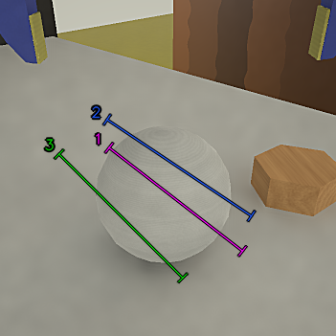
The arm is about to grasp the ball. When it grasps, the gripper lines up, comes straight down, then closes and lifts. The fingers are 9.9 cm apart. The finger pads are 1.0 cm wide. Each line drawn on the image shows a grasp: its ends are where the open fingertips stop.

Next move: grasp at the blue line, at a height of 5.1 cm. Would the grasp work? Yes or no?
No
